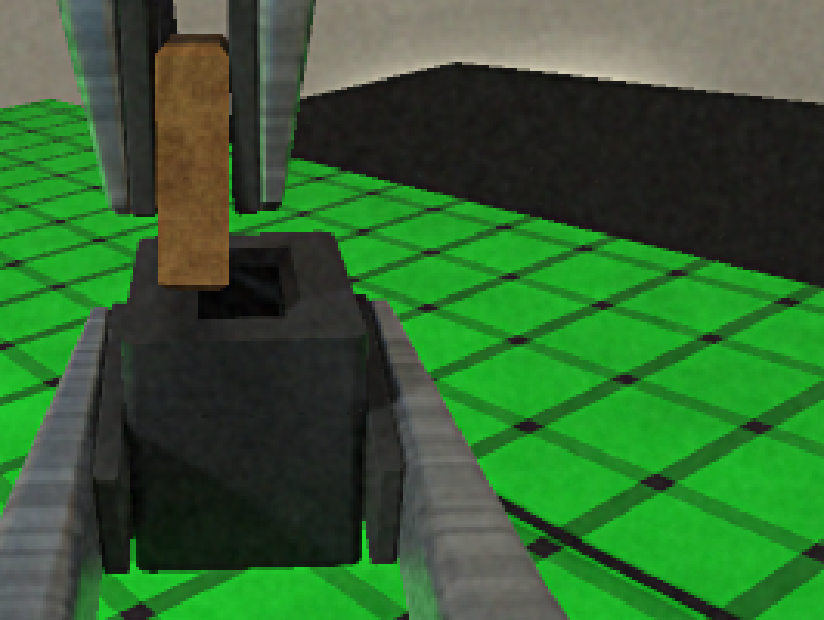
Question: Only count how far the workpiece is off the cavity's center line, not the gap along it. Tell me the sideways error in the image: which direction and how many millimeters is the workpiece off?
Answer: Left, 4.4 mm
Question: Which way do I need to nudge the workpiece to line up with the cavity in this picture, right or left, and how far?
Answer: Right, 4.4 mm
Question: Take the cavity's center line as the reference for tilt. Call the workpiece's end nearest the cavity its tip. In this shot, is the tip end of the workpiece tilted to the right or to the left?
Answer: It's tilted to the left.
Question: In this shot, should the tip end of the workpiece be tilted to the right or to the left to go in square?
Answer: It should be tilted to the right.
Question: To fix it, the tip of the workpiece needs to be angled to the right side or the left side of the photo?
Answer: It needs to be angled to the right side.
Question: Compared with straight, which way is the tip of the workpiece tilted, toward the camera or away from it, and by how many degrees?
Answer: Toward the camera, 3°
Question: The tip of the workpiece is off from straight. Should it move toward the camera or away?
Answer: away
